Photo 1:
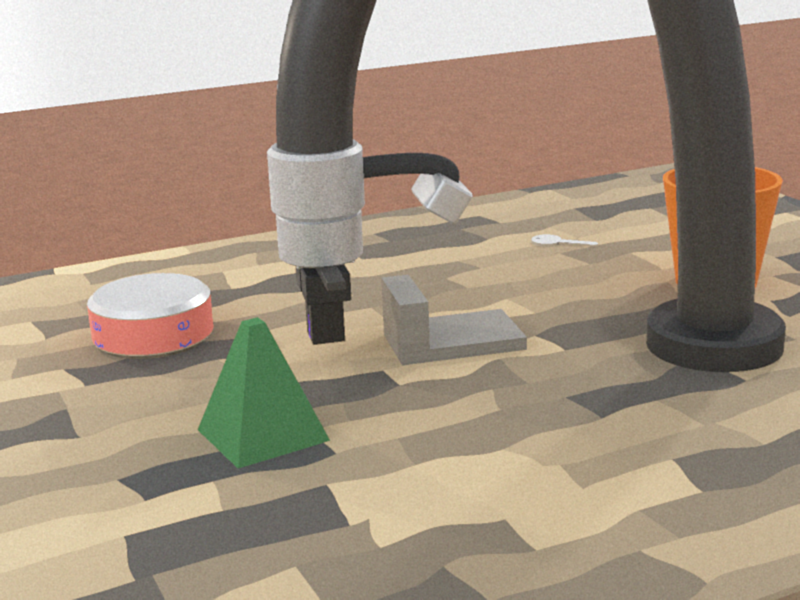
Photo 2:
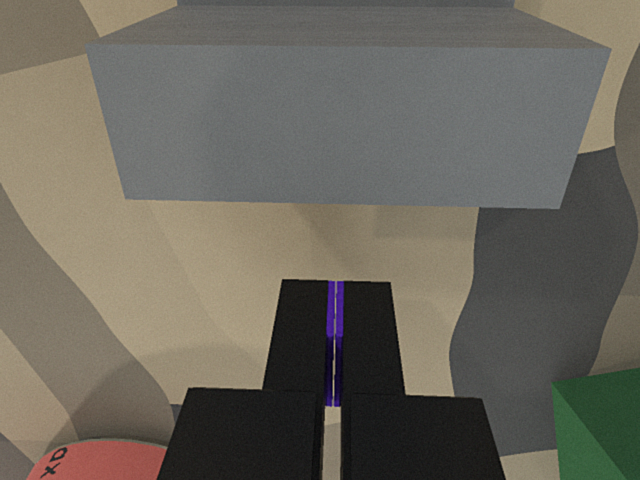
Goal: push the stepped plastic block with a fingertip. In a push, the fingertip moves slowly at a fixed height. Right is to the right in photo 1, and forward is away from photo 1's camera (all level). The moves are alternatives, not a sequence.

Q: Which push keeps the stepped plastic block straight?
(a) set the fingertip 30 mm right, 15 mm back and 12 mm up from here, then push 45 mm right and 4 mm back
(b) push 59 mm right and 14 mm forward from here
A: (b)

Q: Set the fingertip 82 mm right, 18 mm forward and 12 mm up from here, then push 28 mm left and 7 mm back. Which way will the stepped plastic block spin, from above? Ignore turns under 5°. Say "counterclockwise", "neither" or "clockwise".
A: neither

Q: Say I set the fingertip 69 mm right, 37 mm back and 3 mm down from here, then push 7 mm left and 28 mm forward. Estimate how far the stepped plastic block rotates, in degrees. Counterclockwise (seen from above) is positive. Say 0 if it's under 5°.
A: -17

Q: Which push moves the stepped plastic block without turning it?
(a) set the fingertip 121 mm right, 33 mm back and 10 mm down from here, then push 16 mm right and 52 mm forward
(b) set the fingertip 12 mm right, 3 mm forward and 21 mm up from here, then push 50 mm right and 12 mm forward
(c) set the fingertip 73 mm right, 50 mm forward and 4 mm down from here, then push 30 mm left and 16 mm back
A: (b)

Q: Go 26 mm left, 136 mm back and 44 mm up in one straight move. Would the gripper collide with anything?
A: Yes

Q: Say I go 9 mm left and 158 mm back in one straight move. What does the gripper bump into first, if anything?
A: The pyramid

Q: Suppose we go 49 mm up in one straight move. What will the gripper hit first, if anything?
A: Nothing

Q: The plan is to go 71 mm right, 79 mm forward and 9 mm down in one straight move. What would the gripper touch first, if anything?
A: The stepped plastic block
